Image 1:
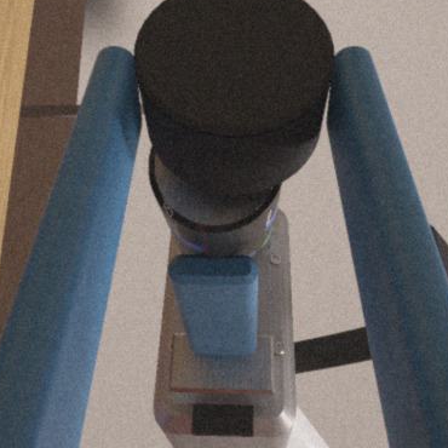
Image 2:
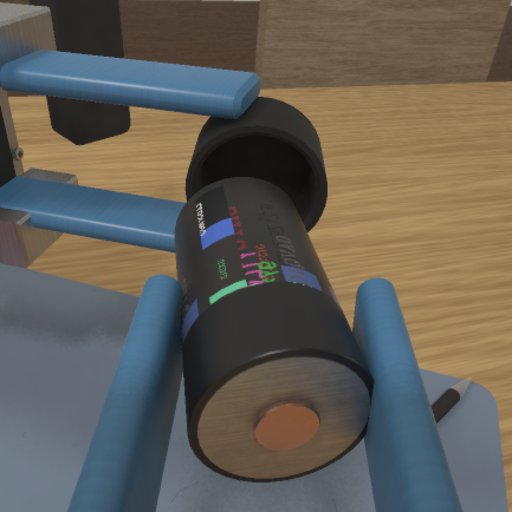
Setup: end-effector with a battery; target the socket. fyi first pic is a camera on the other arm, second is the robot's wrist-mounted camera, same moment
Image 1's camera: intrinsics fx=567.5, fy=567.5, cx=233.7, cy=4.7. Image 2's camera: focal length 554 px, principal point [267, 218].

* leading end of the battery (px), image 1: [216, 160]
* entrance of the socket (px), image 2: [256, 192]
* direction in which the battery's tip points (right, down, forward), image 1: [-0.01, -0.56, -0.83]
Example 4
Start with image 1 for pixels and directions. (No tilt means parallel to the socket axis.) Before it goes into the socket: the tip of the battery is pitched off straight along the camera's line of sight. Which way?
Toward the lens
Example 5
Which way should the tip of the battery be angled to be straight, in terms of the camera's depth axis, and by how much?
Away from the camera, 11°
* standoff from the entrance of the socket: 14 mm
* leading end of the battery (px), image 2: [238, 232]
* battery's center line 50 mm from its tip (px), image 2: [273, 374]
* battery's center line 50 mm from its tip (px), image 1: [222, 213]
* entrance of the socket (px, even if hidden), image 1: [234, 112]
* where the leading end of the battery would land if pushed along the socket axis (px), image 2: [241, 205]
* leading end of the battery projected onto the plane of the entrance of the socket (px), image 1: [214, 128]
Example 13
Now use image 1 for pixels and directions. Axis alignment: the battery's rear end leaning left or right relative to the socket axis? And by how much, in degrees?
right, 1°
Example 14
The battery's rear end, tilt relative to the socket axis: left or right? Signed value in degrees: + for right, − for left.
1
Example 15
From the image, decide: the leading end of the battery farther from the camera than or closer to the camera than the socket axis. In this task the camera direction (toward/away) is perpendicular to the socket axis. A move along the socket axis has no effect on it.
closer
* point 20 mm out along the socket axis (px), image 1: [234, 157]
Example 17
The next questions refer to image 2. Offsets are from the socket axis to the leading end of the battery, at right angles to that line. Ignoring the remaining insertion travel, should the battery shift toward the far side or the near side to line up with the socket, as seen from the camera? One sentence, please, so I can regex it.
It should shift toward the near side.
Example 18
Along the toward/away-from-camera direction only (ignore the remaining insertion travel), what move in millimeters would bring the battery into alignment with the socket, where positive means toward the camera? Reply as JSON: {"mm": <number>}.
{"mm": 5}
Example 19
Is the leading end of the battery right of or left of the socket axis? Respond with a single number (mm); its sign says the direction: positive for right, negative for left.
-4
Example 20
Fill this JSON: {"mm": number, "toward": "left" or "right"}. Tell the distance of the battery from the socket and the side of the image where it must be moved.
{"mm": 4, "toward": "right"}
